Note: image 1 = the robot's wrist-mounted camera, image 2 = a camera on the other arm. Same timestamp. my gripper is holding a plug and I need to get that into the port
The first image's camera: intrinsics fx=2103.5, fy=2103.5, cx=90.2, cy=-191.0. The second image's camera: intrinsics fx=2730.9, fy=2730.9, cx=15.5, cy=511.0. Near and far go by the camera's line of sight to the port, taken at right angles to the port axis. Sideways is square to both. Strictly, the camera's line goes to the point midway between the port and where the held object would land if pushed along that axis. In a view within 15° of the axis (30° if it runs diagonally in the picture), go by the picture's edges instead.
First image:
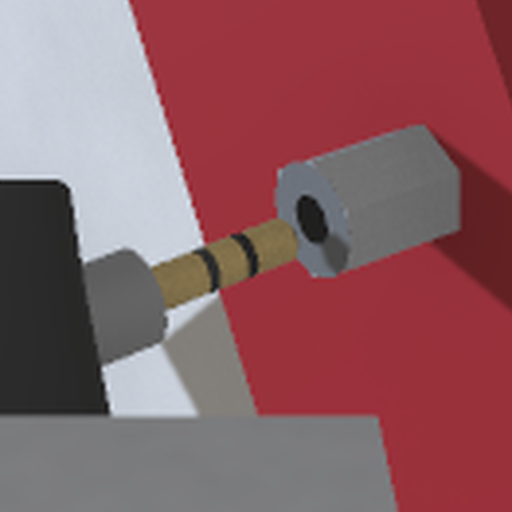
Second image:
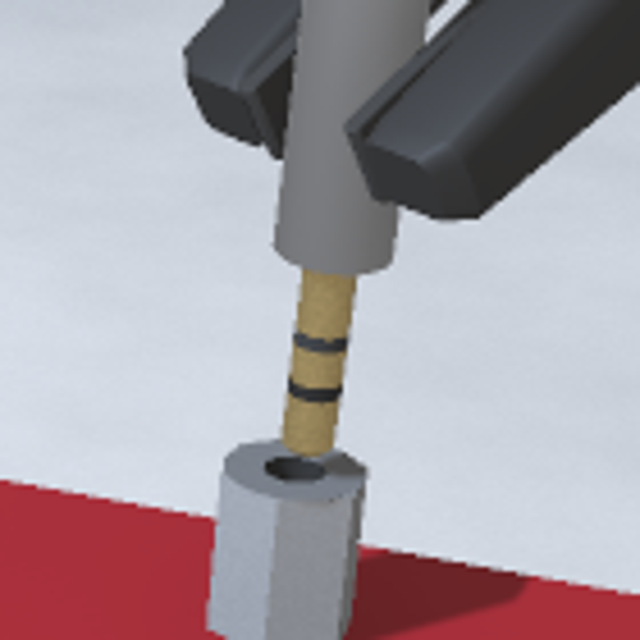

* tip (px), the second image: [306, 449]
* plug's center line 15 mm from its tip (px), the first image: [128, 300]
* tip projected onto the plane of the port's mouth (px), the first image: [309, 230]
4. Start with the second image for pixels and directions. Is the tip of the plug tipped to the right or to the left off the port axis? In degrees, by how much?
left, 1°
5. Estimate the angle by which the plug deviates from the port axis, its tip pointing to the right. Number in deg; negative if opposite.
-1
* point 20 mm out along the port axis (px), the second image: [324, 180]
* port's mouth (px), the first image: [312, 219]
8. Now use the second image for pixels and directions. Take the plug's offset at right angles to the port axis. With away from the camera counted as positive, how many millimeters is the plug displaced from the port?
-1 mm
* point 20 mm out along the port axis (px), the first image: [98, 294]
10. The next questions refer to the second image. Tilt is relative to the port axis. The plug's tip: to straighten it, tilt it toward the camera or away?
Toward, by 3°.
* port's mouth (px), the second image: [294, 470]
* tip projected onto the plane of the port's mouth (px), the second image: [303, 477]
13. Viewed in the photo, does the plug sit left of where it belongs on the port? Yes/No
No
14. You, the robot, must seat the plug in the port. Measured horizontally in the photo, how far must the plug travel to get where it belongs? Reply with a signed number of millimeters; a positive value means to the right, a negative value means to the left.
-1 mm
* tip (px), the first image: [289, 237]
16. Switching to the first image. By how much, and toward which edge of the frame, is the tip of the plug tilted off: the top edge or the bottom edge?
2° toward the top edge
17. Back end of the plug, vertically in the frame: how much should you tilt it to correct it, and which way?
2°, up
